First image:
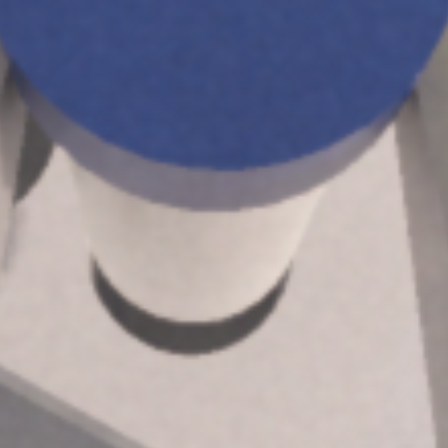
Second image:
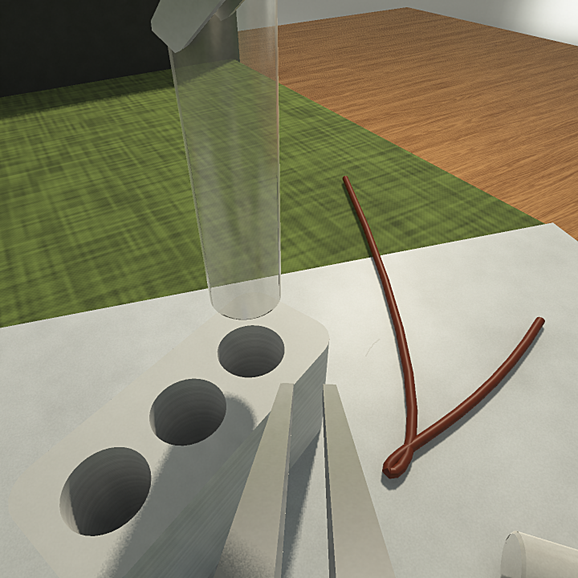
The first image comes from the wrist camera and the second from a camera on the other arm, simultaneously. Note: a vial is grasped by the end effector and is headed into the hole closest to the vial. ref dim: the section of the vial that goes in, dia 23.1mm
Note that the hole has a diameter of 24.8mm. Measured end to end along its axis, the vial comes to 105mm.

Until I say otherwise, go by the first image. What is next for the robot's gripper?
It's lined up and straight, so slide it straight in.
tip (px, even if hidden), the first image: (192, 204)
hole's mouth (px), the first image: (189, 241)
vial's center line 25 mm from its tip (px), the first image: (196, 163)
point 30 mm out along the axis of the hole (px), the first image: (191, 199)
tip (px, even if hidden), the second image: (245, 296)
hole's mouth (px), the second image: (251, 349)
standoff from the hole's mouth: 27.0 mm
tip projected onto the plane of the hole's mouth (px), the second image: (251, 349)
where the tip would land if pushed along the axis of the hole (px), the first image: (189, 241)
